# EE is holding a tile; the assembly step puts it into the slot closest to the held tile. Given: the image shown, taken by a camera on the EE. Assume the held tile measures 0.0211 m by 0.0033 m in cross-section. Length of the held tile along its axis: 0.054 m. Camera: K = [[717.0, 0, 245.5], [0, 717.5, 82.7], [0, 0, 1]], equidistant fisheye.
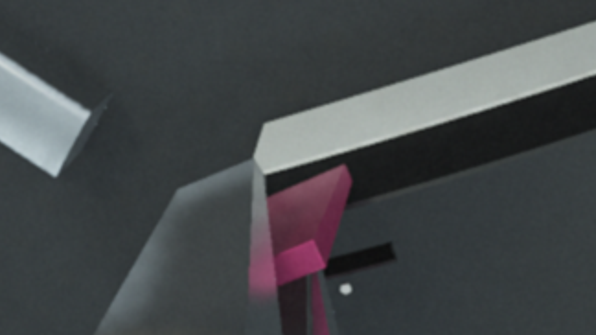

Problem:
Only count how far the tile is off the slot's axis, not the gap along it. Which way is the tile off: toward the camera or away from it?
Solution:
Toward the camera, 15 mm.
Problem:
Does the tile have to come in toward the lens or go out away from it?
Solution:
out
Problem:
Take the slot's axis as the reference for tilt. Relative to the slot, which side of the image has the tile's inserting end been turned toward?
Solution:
Right
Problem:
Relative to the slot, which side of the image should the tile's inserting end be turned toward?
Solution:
Left
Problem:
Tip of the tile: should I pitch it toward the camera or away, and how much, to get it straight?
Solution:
Toward, 13.2°
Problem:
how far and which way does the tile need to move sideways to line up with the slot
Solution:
9 mm right
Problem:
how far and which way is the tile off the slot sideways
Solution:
9 mm left
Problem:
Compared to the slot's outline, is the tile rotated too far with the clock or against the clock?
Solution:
against
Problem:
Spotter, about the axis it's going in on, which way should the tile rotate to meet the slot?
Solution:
Clockwise
